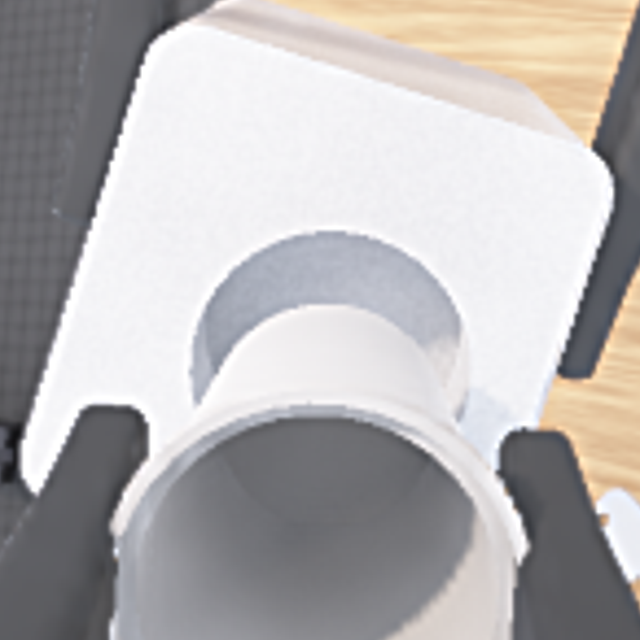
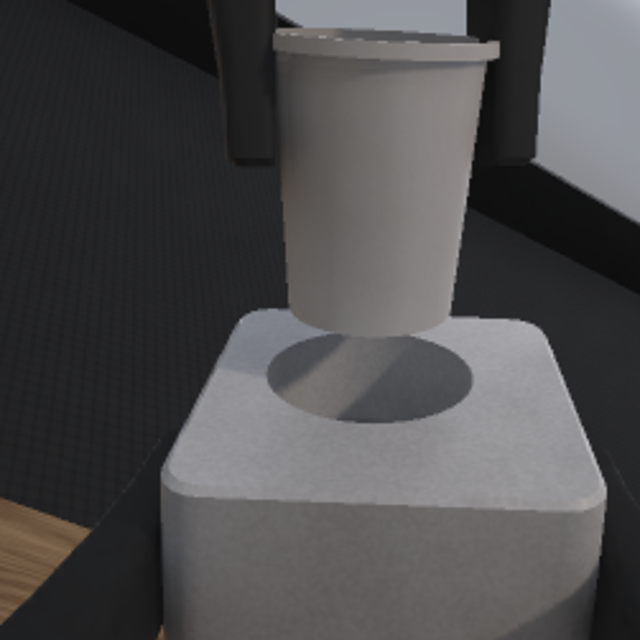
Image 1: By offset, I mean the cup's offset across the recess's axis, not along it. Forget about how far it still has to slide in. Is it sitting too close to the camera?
No
